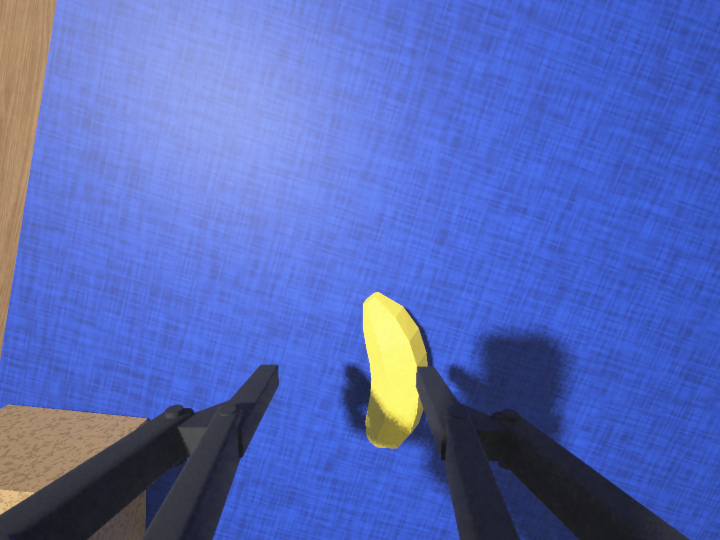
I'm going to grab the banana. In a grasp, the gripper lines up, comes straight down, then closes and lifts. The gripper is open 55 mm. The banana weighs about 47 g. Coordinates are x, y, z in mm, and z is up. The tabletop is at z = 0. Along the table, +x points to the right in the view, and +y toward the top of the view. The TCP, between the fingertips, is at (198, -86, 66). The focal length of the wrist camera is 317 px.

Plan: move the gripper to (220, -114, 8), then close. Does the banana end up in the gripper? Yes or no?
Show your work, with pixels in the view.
Open fingertips: (342, 374) and (435, 375)
Their height above the table: 8 mm
Way in: clear.
The fingers overlap it by 20 mm from their tips.
Width at the pads: 33 mm
Once gripped, the pads press on it head-on.
Weight: about 47 g
Center of mass: (394, 377), 3 mm horizontally from the middle of where it's gripped
The pads can hold that.
Answer: Yes
